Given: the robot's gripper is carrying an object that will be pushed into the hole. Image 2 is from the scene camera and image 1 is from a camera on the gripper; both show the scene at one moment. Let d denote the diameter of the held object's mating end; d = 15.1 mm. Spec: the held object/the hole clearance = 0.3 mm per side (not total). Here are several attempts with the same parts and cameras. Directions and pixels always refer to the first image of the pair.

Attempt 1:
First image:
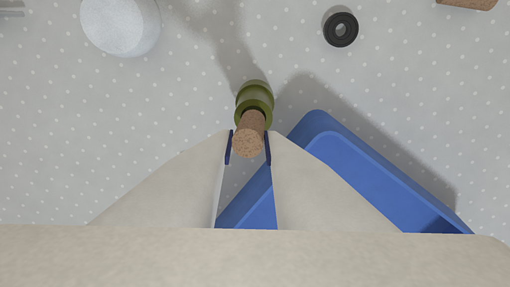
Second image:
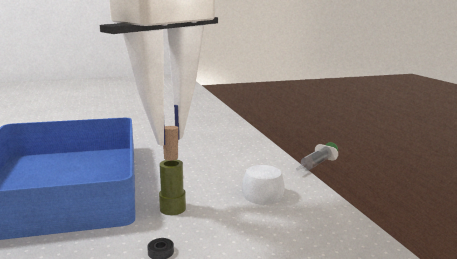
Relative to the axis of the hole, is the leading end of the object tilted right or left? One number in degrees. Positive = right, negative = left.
3.1
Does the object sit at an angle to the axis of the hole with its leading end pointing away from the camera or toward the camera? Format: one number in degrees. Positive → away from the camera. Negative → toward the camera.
-2.8
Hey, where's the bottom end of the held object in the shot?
(253, 120)

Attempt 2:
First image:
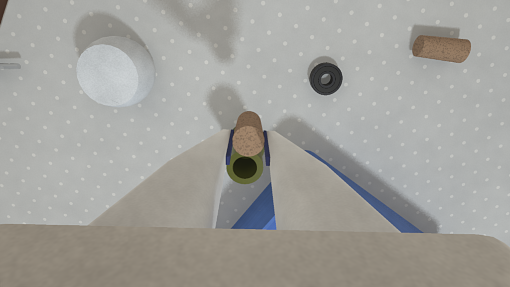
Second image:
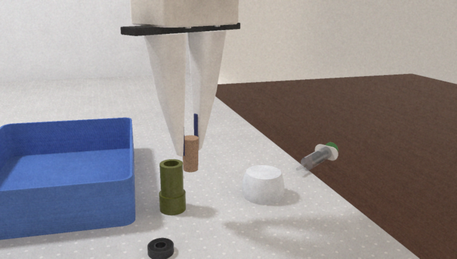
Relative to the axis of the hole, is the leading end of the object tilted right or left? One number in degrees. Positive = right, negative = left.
0.0
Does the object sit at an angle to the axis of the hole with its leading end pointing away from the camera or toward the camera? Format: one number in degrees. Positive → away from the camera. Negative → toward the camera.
0.0
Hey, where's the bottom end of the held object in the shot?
(249, 122)
